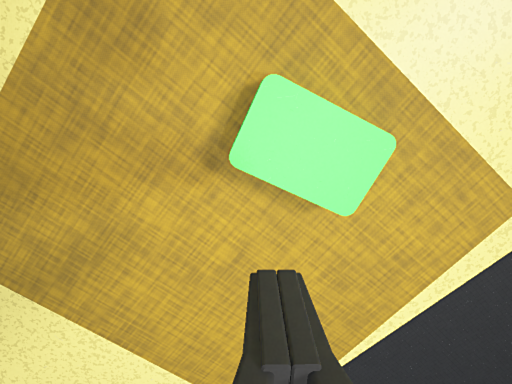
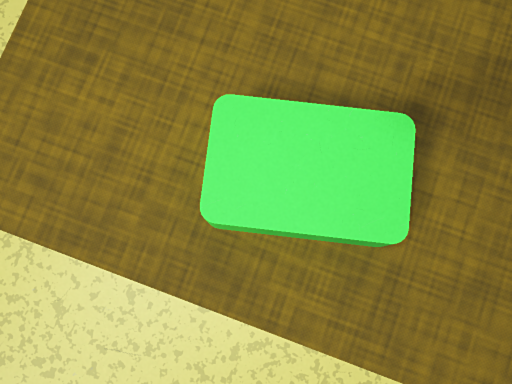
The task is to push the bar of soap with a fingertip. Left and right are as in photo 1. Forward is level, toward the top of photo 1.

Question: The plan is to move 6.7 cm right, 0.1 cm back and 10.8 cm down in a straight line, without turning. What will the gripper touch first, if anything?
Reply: The bar of soap
